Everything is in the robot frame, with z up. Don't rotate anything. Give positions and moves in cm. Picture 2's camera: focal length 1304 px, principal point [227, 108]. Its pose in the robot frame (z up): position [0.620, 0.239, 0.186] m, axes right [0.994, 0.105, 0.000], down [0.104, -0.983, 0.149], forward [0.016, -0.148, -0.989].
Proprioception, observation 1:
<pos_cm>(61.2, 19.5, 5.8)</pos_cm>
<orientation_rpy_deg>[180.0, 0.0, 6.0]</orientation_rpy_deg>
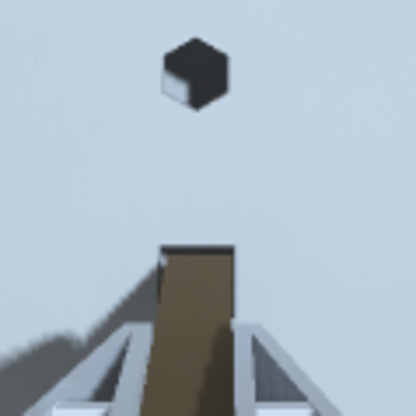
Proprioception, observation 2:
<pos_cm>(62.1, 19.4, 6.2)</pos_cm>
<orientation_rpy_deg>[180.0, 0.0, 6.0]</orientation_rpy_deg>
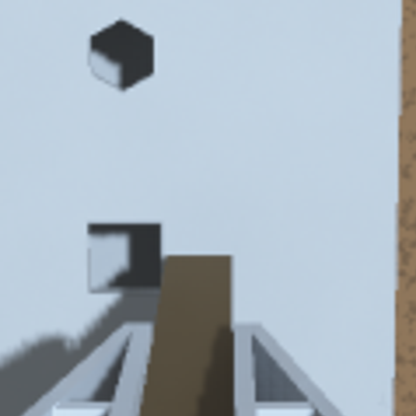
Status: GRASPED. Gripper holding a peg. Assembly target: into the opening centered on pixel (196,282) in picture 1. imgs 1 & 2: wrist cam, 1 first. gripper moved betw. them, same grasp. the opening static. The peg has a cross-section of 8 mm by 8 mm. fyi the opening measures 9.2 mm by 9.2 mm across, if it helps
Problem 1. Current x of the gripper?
62.1 cm
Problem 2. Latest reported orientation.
[180.0, 0.0, 6.0]
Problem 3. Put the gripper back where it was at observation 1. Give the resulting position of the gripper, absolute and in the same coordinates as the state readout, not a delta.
(61.2, 19.5, 5.8)
